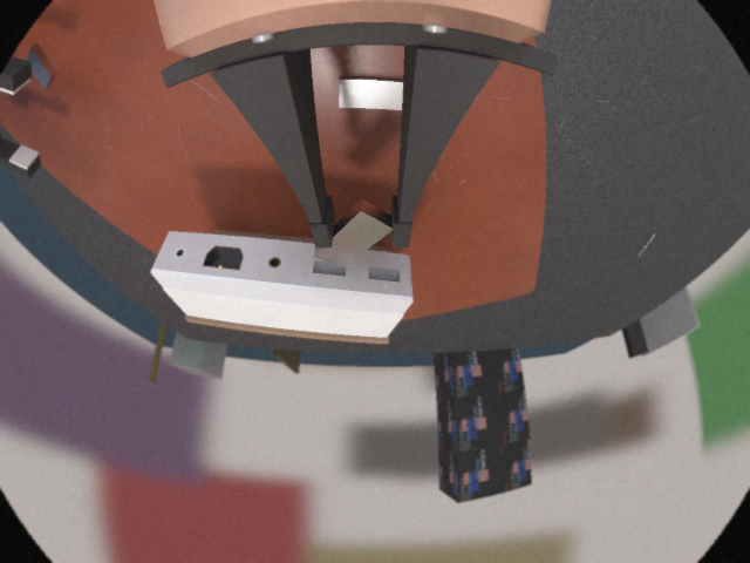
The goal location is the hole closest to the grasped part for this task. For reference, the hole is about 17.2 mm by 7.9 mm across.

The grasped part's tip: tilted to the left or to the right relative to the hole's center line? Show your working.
Tip at [328, 257]
30 mm back along its center line: [364, 225]
If it were straight, that would be at [334, 214]
The difference has a component of 31.8 px to the right
At about 2.47 px/mm, that's 31.8 / 2.47 = 12.9 mm
Its tail end leans asin(12.9 / 30) = 25° that way, so its tip points to the left
Answer: Left

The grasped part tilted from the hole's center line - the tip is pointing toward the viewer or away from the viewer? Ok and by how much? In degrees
3 deg away

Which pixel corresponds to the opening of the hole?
[329, 268]

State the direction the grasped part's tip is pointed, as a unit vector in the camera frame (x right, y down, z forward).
[-0.61, 0.36, 0.71]

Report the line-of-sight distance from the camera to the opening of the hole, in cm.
14.0 cm

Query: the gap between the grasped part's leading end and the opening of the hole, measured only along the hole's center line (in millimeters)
10.6

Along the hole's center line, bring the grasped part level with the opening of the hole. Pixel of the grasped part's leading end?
[327, 268]
